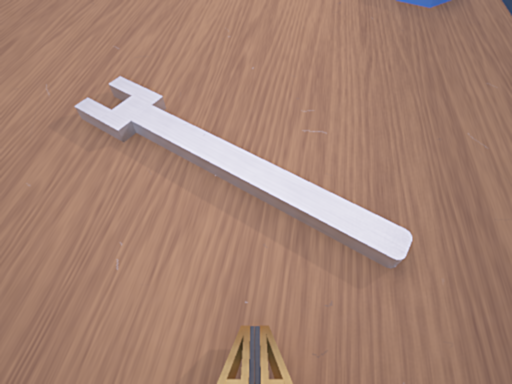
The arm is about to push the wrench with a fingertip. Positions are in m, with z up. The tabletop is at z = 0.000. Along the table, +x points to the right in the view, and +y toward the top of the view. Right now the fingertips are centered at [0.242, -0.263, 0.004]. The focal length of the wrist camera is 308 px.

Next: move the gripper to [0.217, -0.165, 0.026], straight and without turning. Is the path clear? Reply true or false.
true

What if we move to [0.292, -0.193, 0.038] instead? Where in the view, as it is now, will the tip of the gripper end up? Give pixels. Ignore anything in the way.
[374, 139]
